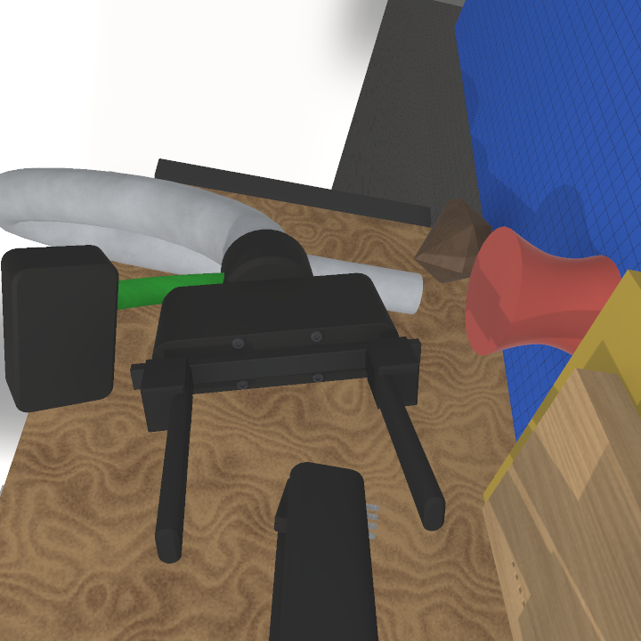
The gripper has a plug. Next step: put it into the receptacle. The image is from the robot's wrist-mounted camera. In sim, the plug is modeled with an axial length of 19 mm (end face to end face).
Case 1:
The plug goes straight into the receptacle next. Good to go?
Not yet. Swing the plug's rear end 5.4° down in the image and 13.8° toward the camera, pivoting on its tip. Turn it 13.9° clockwise, as seen from its rear end. Move the plug 8.3 mm down in the image and 4.4 mm toward the camera. Then push it straight in.
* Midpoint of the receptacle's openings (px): (517, 583)
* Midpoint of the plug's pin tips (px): (377, 522)
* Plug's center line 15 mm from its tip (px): (300, 507)
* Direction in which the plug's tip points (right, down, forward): [0.98, 0.16, -0.11]
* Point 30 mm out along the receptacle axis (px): (361, 568)
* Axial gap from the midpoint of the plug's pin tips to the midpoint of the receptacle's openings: 26.4 mm
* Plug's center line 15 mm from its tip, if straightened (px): (299, 514)
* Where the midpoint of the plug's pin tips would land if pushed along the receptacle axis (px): (506, 535)
